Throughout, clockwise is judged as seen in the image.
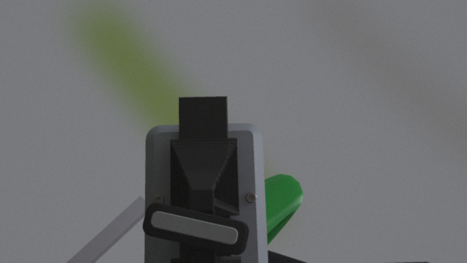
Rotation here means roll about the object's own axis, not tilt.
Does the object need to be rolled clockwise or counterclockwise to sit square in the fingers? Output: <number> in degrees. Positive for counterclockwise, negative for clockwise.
+14
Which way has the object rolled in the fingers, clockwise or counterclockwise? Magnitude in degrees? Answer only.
clockwise, 14 degrees
